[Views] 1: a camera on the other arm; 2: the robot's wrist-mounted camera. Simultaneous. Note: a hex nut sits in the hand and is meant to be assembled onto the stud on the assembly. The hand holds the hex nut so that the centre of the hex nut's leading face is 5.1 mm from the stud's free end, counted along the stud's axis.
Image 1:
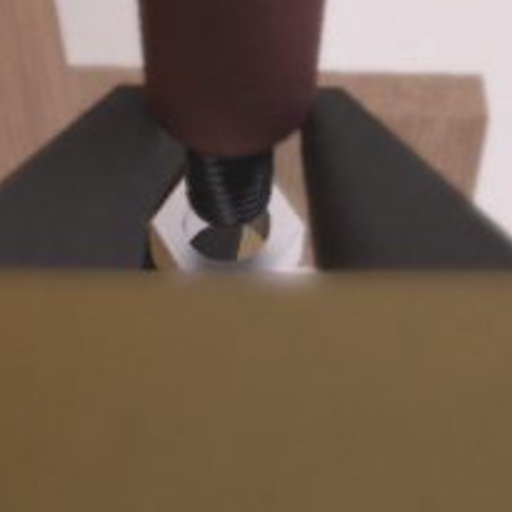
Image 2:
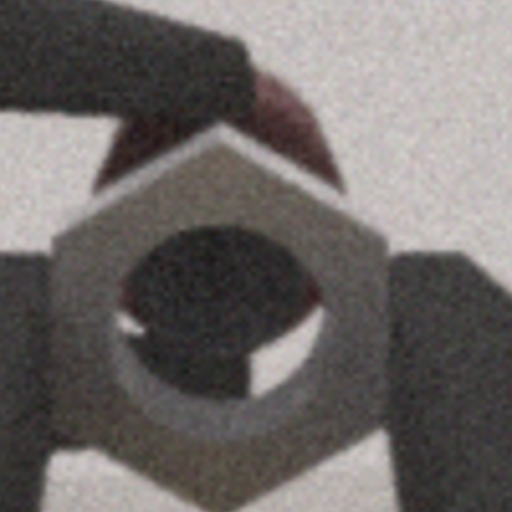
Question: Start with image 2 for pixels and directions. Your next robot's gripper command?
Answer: It's lined up and straight, so push it straight on.
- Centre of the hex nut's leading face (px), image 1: (227, 222)
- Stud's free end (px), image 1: (229, 193)
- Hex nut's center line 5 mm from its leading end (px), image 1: (226, 249)
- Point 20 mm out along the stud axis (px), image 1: (227, 297)
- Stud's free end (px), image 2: (219, 276)
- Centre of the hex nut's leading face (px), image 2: (220, 301)
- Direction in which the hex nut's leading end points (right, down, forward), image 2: [-0.04, -0.16, 0.99]
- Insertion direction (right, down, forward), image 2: [-0.04, -0.16, 0.99]
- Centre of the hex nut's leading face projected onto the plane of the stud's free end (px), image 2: (220, 280)
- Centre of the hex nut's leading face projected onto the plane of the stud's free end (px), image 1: (227, 192)

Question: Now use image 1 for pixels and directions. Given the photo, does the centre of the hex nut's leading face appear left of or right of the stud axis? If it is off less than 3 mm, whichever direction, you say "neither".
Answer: neither
